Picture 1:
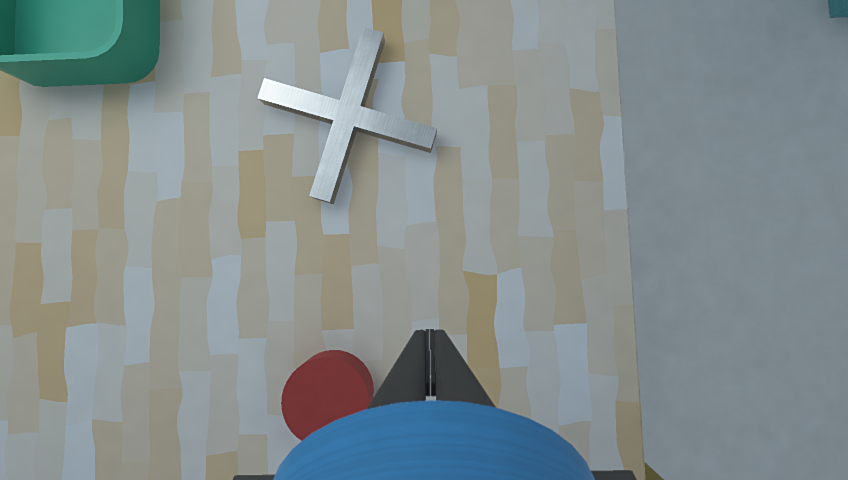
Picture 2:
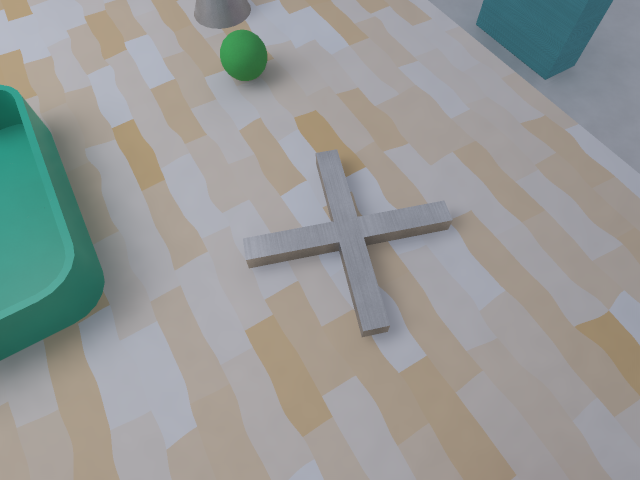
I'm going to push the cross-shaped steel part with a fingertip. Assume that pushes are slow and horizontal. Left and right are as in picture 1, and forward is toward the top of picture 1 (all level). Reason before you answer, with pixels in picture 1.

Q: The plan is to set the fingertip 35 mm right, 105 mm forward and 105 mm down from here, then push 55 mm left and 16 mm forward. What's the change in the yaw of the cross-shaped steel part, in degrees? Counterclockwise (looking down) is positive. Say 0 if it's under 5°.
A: Center of mass: (348, 116)
Path: (479, 152) to (400, 129)
Looking along the push, its line passes 1 mm right of the center of mass.
That leaves almost no lever to turn it.
Answer: 0
